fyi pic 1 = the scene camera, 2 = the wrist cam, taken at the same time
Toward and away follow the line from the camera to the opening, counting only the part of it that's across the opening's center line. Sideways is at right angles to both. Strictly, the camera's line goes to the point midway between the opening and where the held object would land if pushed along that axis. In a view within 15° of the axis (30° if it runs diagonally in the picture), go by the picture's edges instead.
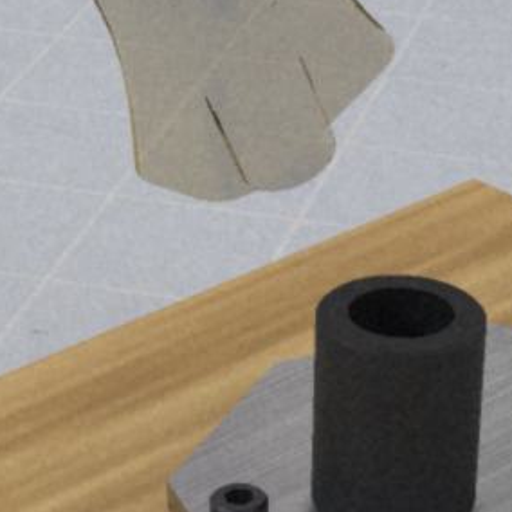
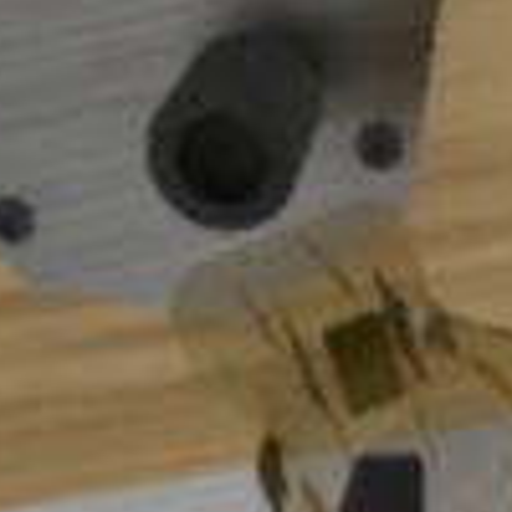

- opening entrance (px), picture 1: x=401, y=312
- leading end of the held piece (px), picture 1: x=289, y=159
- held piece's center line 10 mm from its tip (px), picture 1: x=256, y=84
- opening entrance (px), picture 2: x=221, y=160
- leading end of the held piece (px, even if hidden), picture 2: x=286, y=281
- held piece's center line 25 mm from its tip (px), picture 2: x=356, y=375
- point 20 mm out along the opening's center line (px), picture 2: x=189, y=222
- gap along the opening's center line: 0.0168 m
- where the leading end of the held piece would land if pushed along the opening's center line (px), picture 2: x=305, y=225
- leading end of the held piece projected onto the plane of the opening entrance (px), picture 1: x=286, y=301
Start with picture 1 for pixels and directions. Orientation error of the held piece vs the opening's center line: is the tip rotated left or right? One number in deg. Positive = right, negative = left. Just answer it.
20.1
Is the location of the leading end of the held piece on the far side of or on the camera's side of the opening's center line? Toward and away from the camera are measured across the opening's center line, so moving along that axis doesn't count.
far side
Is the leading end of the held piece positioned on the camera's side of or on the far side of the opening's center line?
far side
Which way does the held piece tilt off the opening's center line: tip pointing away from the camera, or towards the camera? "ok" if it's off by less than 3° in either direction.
away
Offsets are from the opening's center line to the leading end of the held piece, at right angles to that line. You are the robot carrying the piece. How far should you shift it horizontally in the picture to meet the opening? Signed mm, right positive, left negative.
+12.3 mm
